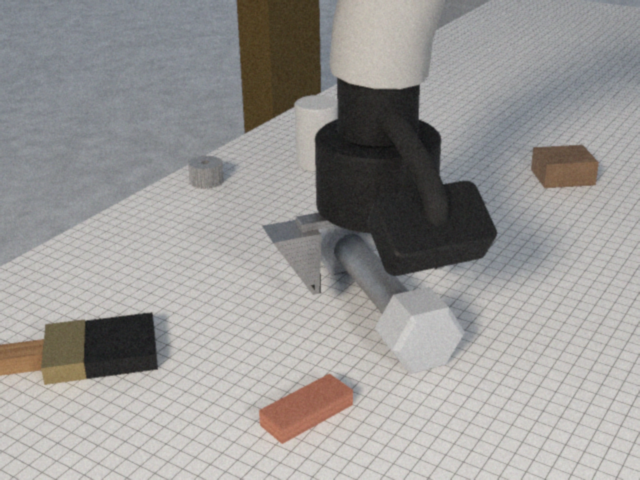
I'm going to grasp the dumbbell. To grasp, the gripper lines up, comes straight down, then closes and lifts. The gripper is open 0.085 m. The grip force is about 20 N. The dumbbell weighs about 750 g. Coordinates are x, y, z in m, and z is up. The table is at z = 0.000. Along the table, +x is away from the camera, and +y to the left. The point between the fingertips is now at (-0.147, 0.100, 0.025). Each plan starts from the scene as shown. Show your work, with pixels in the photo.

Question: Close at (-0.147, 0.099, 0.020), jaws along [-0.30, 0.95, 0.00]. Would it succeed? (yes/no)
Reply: Open fingertips: (319, 293) and (433, 272)
Their height above the table: 0.020 m
Way in: clear.
The fingers overlap it by 0.014 m from their tips.
Width at the pads: 0.024 m
Once gripped, the pads press on it head-on.
Weight: about 750 g
Center of mass: (376, 280), 0.001 m horizontally from the middle of where it's gripped
The pads can hold that.
Answer: yes

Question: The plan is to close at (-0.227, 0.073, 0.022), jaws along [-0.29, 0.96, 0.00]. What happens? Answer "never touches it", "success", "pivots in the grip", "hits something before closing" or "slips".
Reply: Open fingertips: (360, 358) and (488, 334)
Their height above the table: 0.022 m
Way in: clear.
The fingers overlap it by 0.022 m from their tips.
They meet a corner or a slope.
That's too steep for friction to hold.
Answer: slips

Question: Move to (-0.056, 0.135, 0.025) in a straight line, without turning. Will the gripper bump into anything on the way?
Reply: Path of the gripper's tip: (375, 277) to (324, 217)
Height above the table: 0.025 m to 0.025 m
Nothing is in the way.
Answer: No.
